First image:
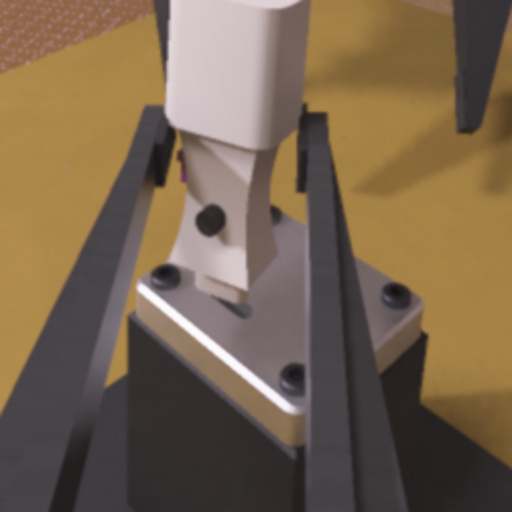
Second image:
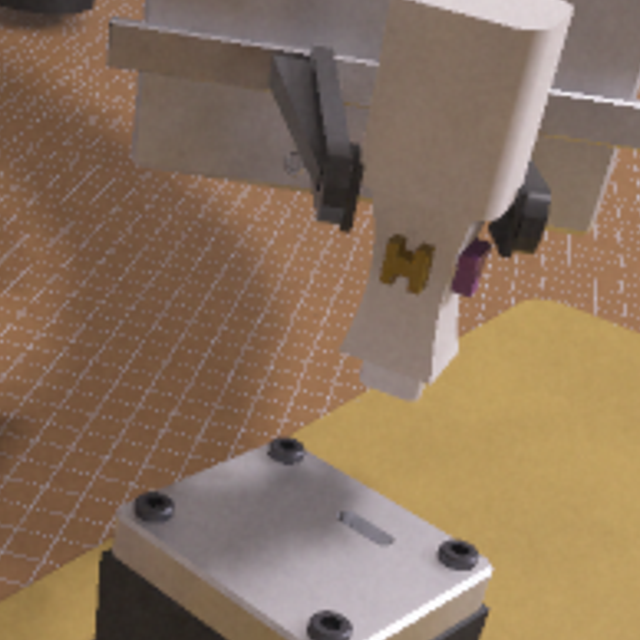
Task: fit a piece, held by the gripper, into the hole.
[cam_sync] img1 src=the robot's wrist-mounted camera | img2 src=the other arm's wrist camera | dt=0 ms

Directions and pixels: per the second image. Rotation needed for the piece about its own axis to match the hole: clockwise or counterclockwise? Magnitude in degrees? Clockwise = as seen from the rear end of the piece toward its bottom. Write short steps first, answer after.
Across its bottom, its midline runs from (361, 378) to (417, 398)
Matched to the hole, that would run from (366, 374) to (413, 402)
So it's rolled about 17° counterclockwise
Answer: Clockwise, 17 degrees
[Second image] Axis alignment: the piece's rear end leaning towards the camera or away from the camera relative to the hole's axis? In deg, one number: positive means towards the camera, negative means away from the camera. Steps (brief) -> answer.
If it were straight, the piece would be seen about 64° from end-on
It's seen about 59° from end-on
Its rear end leans 64 - 59 = 5° towards the camera, so its bottom points away from the camera
Answer: 5
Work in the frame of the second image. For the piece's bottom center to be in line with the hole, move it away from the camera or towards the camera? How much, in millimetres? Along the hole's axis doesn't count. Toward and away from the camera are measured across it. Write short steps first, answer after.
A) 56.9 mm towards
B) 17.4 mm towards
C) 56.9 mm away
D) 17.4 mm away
The second image: bottom at (389, 388), hole at (364, 528)
The first image: bottom at (222, 291), hole at (232, 302)
Let g be the gap along the axis, d the offset away from the second image's camera, and s the offset to the right in the second image
s ≈ -1.6 mm
In the second image it looks 24.1 mm out along the axis: 0.84 g + 0.54 d = 24.1
In the first image it looks 1.9 mm out along the axis: 0.76 g - 0.64 d + 0.14 s = 1.9
Solving: g = 17.5 mm, d = 17.4 mm
Answer: B
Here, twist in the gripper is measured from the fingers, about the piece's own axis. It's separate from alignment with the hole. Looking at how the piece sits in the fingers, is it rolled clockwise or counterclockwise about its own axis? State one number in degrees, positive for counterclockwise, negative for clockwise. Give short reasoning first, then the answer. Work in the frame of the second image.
Across its bottom, its midline runs from (361, 378) to (417, 398)
Square in the fingers, that would run from (358, 384) to (420, 392)
So it's rolled about 25° clockwise
Answer: -25
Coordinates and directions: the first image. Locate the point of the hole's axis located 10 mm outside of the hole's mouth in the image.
(234, 263)
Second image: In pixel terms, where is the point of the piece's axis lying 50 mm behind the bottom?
(463, 81)
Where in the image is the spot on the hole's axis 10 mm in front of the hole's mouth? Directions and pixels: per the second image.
(377, 478)
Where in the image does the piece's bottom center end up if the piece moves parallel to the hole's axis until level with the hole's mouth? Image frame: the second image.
(368, 475)
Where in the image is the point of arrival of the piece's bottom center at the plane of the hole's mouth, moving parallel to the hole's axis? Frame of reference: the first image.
(219, 365)
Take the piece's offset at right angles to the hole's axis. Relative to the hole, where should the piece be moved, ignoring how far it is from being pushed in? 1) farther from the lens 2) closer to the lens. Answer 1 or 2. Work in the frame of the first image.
1
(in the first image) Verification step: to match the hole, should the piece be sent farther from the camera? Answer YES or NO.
YES
